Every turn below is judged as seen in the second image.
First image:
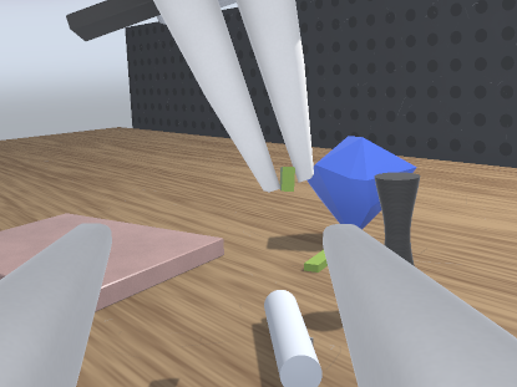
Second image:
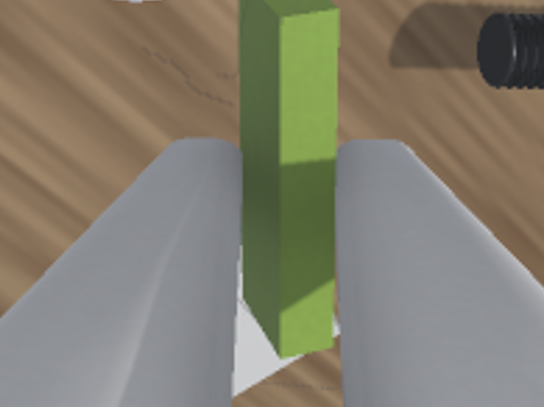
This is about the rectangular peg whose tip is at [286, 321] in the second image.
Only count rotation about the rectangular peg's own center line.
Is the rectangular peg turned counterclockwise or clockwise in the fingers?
counterclockwise
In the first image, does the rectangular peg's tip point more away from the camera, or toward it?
toward
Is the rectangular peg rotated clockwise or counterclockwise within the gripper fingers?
counterclockwise
